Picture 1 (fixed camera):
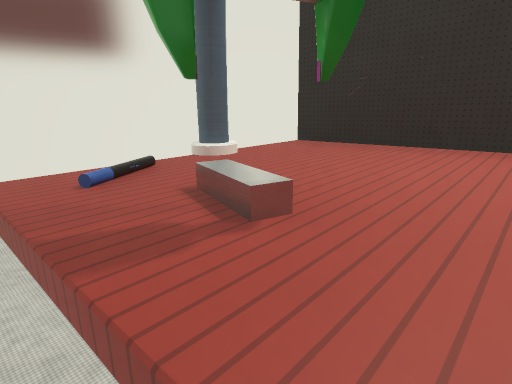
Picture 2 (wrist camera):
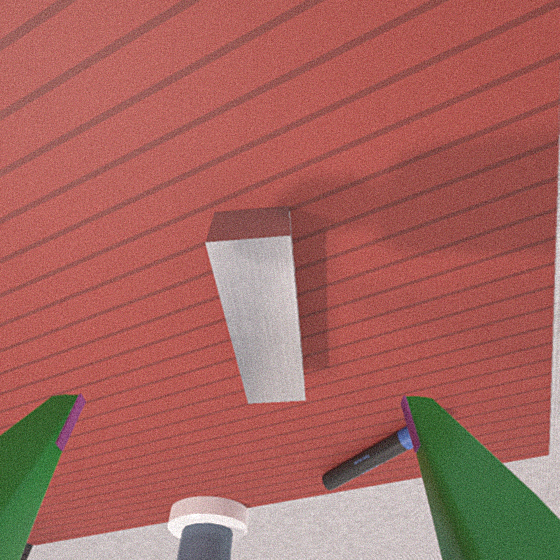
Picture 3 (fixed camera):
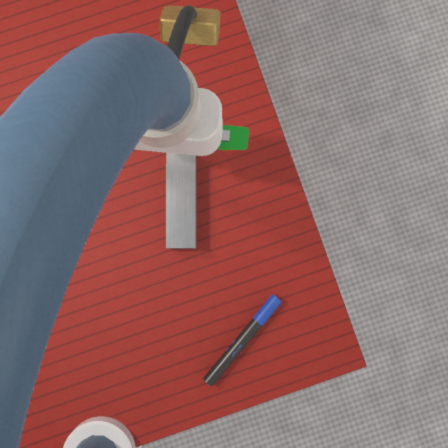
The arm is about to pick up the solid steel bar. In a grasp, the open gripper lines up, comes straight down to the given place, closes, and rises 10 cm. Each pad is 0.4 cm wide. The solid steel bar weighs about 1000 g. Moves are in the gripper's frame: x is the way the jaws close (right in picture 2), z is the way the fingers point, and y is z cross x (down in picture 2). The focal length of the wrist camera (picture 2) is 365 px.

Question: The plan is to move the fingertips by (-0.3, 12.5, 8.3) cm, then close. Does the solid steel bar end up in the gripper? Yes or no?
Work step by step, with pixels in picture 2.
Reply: Open fingertips: (190, 396) and (326, 397)
Their height above the table: 1.8 cm
Way in: clear.
Between the pads: nothing. They close 0.5 cm to the side of it.
Answer: No

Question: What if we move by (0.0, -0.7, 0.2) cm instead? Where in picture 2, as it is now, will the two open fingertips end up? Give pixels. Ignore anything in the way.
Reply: (78, 379) and (405, 380)

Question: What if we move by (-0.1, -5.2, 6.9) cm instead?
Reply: (116, 138) and (381, 140)
